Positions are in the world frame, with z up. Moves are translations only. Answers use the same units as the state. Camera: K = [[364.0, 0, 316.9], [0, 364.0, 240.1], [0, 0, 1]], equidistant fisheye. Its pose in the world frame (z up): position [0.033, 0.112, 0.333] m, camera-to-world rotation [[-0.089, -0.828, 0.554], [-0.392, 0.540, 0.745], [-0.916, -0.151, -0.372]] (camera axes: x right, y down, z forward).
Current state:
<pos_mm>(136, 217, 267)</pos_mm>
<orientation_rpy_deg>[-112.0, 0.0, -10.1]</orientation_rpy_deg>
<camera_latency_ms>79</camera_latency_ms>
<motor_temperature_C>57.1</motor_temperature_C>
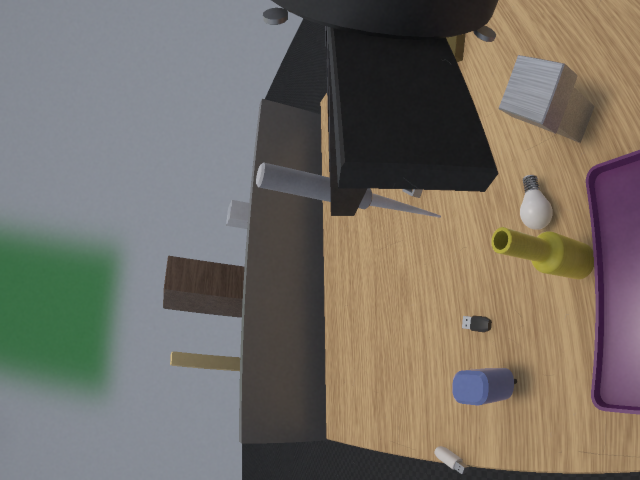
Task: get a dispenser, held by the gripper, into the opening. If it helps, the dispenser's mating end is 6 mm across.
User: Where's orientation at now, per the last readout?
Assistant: [-112.0, 0.0, -10.1]
